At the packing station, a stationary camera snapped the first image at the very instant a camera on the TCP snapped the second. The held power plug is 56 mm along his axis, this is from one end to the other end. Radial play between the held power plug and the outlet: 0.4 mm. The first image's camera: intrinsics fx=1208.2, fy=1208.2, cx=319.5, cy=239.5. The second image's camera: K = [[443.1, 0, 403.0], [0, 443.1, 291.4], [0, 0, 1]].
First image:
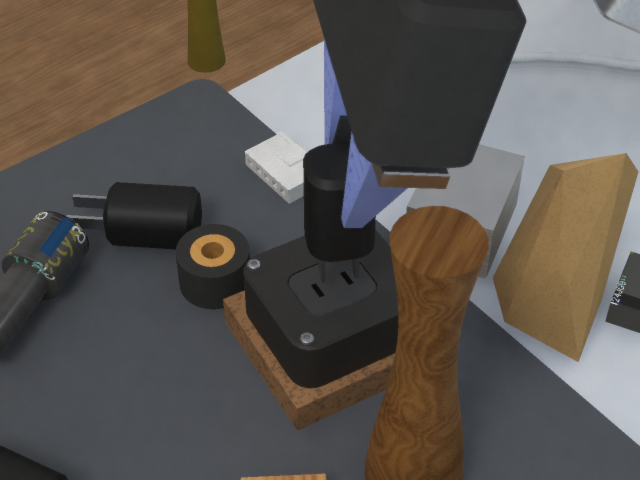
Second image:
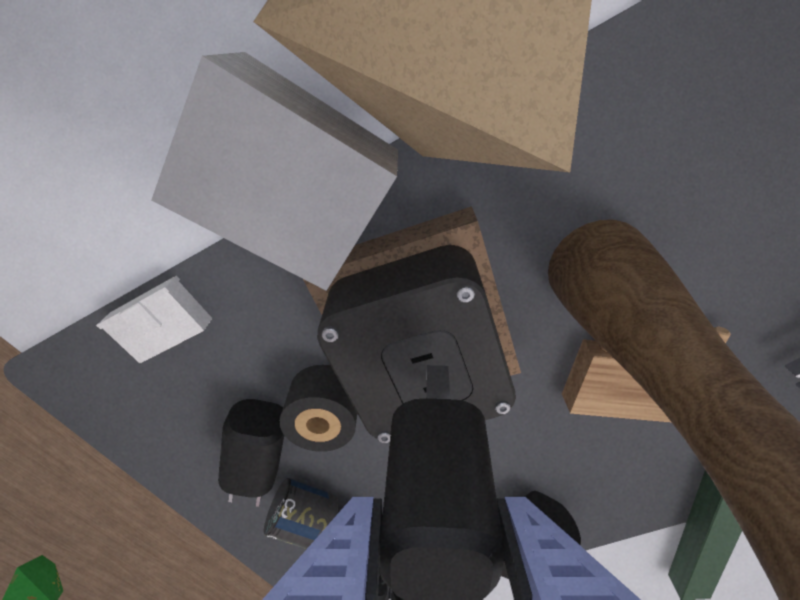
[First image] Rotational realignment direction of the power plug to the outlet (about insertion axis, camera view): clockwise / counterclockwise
counterclockwise

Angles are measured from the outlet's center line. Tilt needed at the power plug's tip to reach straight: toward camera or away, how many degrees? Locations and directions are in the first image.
Away, 3°

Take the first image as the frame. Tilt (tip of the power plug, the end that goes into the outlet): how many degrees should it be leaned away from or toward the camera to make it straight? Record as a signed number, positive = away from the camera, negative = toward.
3°

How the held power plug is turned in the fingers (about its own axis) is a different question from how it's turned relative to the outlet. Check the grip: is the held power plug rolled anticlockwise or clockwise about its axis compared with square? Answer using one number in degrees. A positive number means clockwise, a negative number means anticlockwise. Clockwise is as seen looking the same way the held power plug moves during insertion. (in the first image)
0

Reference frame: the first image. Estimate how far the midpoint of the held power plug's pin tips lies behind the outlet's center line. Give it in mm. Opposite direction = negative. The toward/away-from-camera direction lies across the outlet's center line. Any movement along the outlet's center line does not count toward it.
-2

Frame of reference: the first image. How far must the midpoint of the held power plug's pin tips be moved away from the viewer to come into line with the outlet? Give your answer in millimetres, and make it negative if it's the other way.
2

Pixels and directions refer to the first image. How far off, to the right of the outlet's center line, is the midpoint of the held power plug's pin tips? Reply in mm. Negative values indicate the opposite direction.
2
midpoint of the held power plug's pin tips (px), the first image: (338, 275)
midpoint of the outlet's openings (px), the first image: (332, 284)
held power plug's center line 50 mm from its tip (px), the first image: (339, 173)
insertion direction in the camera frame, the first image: [0.00, 0.69, 0.72]
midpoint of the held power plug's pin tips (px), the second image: (436, 383)
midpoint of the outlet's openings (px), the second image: (428, 373)
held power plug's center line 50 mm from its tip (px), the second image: (440, 548)
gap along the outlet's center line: 7 mm
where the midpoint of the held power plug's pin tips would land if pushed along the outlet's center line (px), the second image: (435, 368)
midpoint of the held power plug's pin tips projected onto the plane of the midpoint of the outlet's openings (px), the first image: (338, 287)
